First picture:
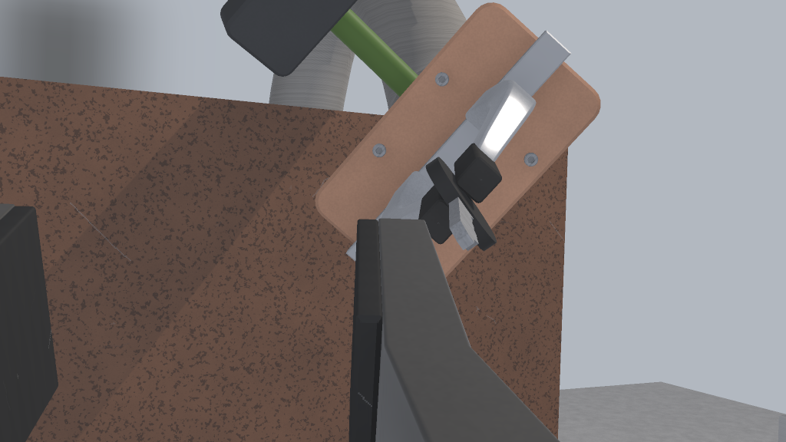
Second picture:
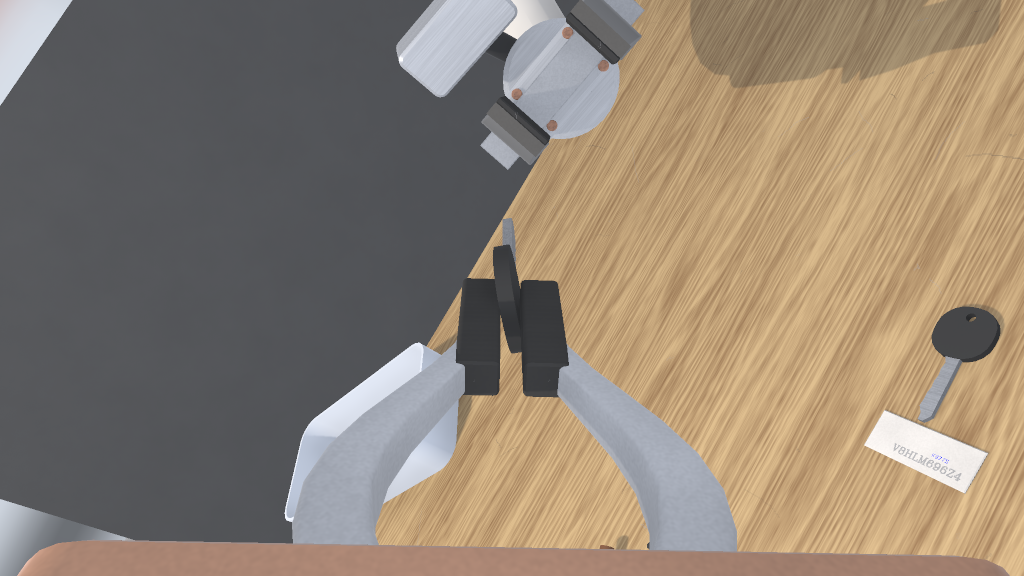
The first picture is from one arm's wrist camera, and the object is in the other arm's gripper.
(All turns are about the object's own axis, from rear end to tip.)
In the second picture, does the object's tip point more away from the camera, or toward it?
Away
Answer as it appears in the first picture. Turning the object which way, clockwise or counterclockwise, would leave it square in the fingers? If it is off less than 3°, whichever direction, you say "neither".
Counterclockwise
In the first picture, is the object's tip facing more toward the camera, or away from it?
Toward
